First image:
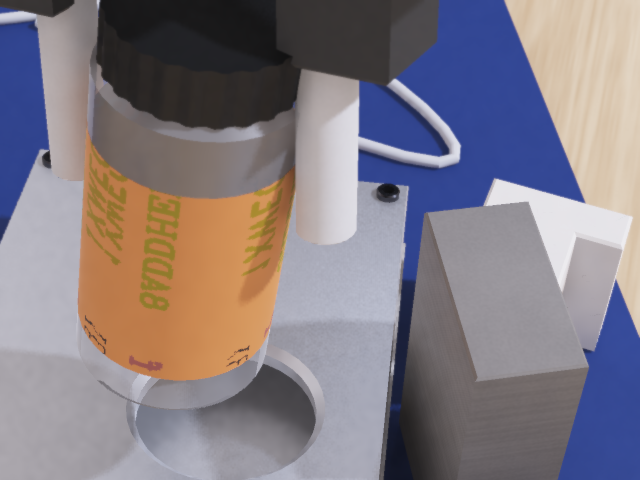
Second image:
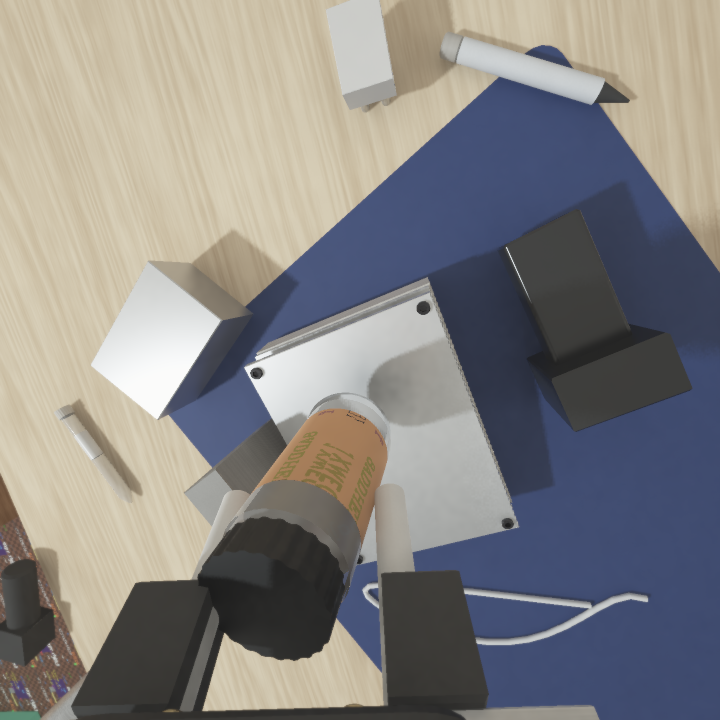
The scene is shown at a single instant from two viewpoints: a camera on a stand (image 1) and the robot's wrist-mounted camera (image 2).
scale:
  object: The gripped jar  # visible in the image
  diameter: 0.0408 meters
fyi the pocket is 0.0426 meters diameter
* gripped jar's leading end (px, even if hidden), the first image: (171, 343)
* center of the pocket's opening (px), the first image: (226, 405)
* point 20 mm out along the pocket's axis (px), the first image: (226, 343)
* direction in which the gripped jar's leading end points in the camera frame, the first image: [-0.15, 0.72, 0.68]
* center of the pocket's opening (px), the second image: (348, 430)
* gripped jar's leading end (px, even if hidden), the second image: (348, 436)
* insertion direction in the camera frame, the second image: [0.12, -0.34, 0.93]
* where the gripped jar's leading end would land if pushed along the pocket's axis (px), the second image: (356, 407)
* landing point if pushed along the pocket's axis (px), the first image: (174, 436)
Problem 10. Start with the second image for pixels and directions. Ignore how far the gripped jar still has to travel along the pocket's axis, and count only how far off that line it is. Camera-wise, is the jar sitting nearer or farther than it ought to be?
nearer
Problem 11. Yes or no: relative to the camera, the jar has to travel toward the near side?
No
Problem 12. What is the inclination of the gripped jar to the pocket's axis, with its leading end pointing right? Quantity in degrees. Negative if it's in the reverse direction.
+6
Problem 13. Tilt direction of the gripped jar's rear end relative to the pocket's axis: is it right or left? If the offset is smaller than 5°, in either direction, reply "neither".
left
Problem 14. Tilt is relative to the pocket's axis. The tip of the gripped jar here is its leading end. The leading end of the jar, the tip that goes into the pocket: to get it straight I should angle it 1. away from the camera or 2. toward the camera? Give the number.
1
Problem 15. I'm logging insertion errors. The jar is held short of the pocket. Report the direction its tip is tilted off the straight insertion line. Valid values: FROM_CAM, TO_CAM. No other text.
TO_CAM
